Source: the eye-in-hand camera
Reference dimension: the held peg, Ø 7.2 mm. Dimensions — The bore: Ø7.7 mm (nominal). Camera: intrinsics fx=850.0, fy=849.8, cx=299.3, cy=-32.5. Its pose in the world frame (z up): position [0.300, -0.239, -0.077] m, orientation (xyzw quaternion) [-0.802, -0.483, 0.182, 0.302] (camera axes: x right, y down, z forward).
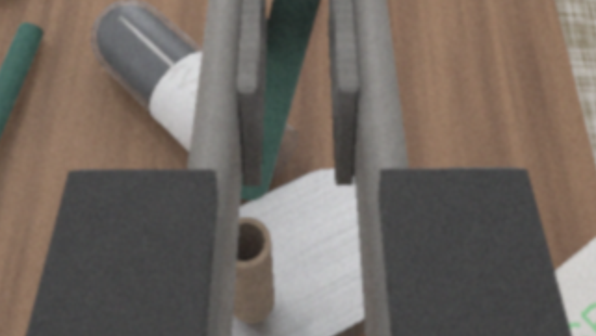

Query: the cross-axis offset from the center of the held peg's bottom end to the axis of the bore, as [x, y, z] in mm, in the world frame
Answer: [4.8, -3.9, 0.0]
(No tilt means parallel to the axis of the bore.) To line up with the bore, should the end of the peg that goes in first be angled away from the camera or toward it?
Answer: away
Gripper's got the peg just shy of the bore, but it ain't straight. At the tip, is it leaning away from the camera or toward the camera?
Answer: Toward
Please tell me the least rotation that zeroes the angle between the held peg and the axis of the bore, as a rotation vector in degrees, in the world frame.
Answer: [15, 4, 0]
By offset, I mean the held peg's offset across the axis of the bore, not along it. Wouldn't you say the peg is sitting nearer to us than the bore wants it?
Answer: No
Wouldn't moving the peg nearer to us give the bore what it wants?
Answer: Yes
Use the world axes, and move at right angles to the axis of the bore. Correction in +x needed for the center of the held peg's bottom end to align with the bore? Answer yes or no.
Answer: Yes
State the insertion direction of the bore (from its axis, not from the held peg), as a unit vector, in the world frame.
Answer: [0.00, 0.00, -1.00]
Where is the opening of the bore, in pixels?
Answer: (245, 241)
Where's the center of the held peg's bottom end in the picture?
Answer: (249, 183)
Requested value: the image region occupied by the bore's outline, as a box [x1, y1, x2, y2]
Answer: [224, 222, 265, 261]
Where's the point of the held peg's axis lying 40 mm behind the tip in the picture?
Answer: (289, 25)
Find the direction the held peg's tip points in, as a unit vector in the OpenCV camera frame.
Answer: [-0.19, 0.77, 0.61]
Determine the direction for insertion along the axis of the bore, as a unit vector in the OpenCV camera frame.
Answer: [0.00, 0.66, 0.75]
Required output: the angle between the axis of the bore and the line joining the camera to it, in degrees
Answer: 24°
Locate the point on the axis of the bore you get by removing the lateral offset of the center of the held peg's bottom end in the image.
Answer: (241, 214)
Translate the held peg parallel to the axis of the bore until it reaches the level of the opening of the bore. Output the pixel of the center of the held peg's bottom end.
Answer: (252, 212)
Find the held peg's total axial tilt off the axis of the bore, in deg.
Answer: 15°
